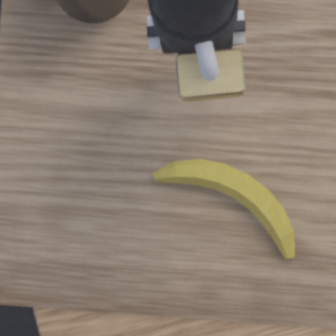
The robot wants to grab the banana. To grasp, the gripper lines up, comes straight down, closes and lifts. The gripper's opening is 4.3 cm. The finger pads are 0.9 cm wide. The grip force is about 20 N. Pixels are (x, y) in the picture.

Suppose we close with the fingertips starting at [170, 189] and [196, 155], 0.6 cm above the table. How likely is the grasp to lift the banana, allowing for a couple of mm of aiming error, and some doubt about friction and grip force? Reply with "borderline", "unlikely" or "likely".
borderline
